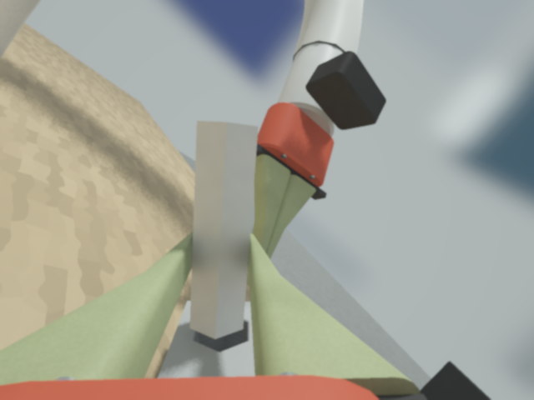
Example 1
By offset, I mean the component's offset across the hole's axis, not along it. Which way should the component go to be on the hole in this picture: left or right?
right
